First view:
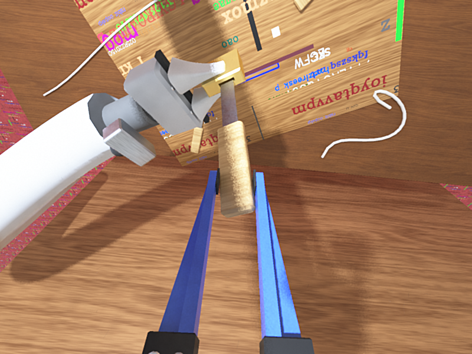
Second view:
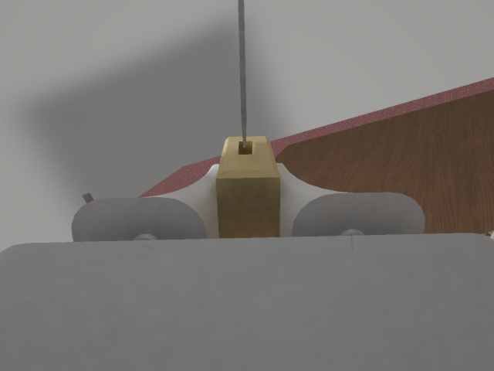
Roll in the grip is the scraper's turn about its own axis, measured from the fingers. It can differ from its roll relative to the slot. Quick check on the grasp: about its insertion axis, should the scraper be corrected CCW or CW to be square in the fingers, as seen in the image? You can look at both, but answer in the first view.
CW

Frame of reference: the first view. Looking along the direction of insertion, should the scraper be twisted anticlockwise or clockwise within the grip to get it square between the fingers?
clockwise

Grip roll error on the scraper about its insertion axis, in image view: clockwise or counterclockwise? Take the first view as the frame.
counterclockwise
